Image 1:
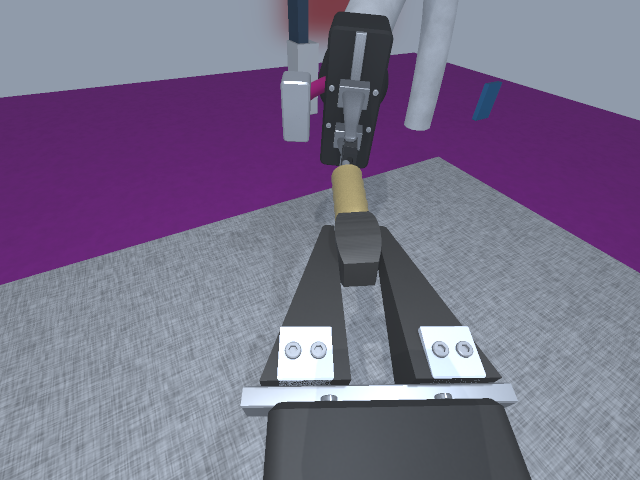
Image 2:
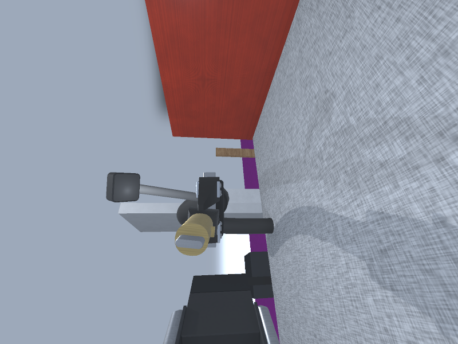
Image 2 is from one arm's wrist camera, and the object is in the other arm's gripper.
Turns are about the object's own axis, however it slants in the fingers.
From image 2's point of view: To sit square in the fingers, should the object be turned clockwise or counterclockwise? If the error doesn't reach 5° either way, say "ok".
counterclockwise
